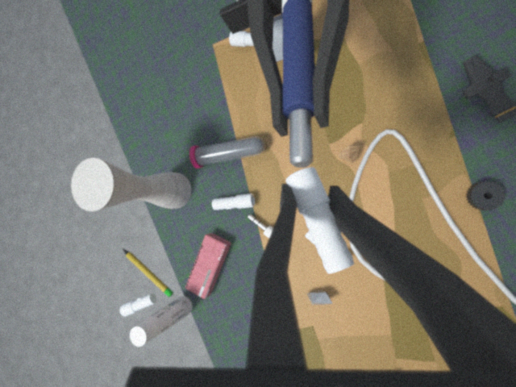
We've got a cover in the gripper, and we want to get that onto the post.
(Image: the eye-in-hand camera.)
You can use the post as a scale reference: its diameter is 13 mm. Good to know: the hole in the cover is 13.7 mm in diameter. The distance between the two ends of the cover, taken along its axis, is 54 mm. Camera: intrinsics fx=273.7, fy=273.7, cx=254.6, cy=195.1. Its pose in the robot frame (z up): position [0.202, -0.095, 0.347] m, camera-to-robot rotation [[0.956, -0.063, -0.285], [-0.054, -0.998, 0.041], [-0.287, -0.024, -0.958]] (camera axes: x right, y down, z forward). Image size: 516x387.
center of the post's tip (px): (301, 164)
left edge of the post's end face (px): (293, 165)
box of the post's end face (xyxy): [293, 161, 309, 167]
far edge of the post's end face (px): (301, 167)
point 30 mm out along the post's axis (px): (302, 217)
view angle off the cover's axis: 74.9 deg
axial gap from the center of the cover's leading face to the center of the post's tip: 4.5 mm
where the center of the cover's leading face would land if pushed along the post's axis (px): (300, 167)

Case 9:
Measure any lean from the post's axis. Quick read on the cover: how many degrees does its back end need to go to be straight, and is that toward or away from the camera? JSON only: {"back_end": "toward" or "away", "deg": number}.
{"back_end": "toward", "deg": 5.5}

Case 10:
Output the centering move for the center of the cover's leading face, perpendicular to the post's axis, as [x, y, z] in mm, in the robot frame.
[1.2, 0.9, 3.3]

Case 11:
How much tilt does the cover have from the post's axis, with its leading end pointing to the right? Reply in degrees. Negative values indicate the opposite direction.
-20.8

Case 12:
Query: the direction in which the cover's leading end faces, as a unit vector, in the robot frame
[-0.34, 0.93, -0.12]

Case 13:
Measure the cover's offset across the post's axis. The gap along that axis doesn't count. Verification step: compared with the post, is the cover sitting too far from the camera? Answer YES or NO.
YES

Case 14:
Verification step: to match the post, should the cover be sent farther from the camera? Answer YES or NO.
NO

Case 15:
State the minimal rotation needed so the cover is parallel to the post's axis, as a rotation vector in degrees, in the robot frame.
[-8, -5, -19]

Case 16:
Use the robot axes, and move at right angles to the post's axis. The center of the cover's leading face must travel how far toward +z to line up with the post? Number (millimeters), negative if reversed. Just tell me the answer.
3.3

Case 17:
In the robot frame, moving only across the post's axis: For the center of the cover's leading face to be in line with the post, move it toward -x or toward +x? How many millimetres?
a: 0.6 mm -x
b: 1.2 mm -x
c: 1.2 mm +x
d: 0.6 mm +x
c

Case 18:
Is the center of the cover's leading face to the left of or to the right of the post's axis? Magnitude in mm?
left, 0.7 mm
